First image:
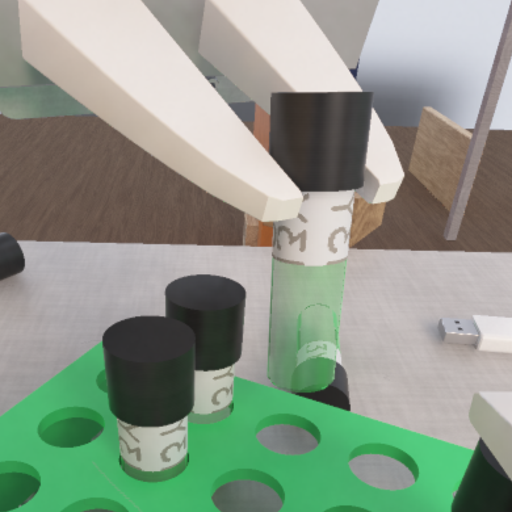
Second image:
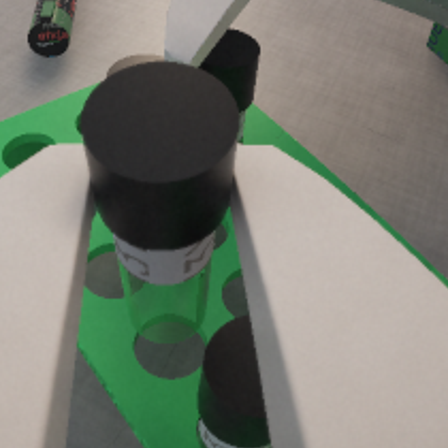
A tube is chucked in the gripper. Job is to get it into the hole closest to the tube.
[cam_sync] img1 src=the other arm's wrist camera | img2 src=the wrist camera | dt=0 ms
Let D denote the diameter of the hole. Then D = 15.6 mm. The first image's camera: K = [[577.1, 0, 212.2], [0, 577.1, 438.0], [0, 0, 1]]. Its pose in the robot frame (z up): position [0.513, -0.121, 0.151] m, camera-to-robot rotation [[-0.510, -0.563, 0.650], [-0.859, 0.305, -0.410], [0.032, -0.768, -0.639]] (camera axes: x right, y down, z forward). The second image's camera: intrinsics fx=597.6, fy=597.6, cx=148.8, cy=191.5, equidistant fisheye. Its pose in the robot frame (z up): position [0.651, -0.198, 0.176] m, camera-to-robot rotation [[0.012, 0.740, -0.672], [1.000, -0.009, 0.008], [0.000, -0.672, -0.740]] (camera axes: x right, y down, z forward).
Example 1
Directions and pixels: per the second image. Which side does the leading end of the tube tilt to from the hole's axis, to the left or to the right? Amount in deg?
right, 2°
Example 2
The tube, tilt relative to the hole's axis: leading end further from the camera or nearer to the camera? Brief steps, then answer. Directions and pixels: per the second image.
Leading end at [167, 309]
50 mm back along its center line: [160, 141]
If it were straight, that would be at [176, 96]
The difference has a component of 41.3 px nearer to the camera
At about 5.45 px/mm, that's 41.3 / 5.45 = 7.6 mm
Its rear end leans asin(7.6 / 50) = 9° that way, so its leading end points further from the camera
So: further
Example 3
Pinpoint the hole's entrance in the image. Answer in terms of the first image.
[287, 433]
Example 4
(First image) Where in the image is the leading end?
[299, 379]
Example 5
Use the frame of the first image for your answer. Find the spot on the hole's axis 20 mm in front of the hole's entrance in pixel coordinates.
[298, 361]
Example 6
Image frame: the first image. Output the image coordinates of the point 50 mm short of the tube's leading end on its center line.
[319, 120]
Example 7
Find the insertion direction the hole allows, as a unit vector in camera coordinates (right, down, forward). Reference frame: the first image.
[-0.03, 0.77, 0.64]
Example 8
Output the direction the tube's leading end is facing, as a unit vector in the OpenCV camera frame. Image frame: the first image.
[0.01, 0.86, 0.52]
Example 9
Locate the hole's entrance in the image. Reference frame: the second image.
[170, 345]
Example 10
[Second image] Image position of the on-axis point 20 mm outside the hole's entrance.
[174, 294]
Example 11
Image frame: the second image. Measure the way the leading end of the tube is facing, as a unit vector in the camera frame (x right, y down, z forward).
[0.04, 0.55, 0.83]
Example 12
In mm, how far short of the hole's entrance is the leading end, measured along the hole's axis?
15.0 mm
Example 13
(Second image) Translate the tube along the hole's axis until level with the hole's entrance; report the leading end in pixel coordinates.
[165, 345]
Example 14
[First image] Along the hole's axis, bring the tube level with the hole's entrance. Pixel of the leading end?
[291, 431]
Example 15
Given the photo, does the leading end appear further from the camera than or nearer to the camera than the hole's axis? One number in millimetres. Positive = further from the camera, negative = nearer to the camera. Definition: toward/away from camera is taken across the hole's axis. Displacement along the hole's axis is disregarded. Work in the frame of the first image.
0.8
